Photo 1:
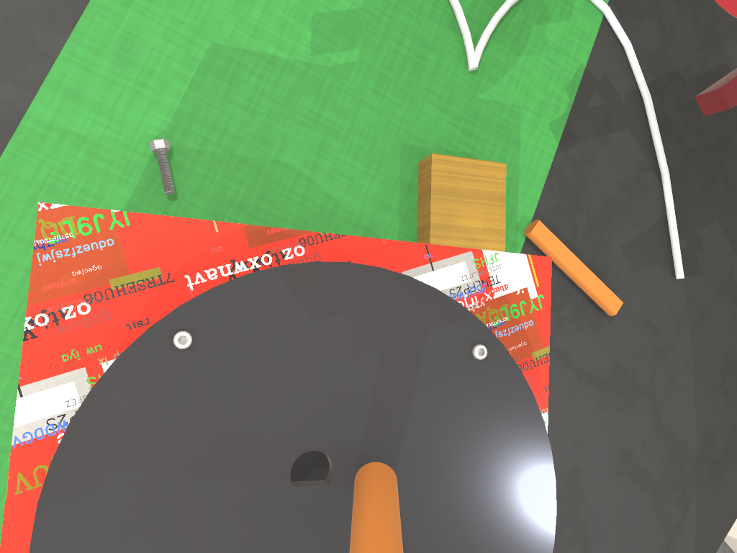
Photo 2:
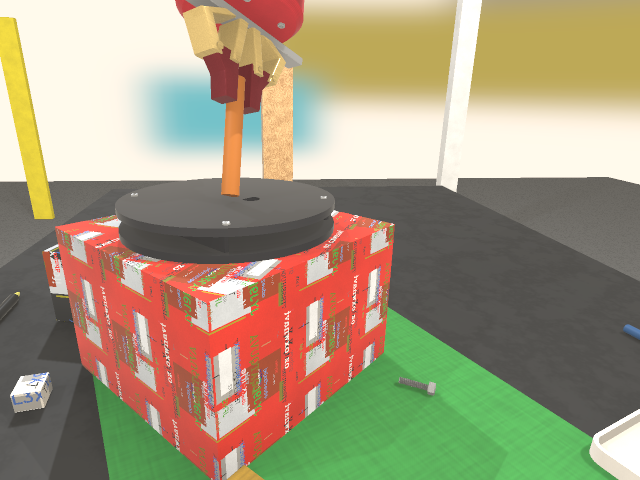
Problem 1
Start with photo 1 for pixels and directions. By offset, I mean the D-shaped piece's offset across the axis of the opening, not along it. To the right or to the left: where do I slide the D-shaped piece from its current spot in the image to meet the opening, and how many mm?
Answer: To the left, 17 mm
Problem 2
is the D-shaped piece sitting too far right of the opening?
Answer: yes
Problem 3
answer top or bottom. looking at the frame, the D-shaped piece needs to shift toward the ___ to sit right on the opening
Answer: top
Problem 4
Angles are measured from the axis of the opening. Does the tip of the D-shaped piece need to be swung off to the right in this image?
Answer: No.
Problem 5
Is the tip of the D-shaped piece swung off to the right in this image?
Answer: Yes.
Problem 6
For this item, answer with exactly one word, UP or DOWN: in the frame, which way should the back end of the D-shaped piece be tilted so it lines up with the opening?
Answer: UP
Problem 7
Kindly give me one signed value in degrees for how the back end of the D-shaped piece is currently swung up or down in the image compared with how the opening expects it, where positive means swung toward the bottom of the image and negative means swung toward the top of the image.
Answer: +11°
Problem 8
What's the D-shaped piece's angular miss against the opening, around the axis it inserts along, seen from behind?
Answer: 6 degrees counterclockwise
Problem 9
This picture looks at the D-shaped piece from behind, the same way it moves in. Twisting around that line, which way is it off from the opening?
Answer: Counterclockwise.
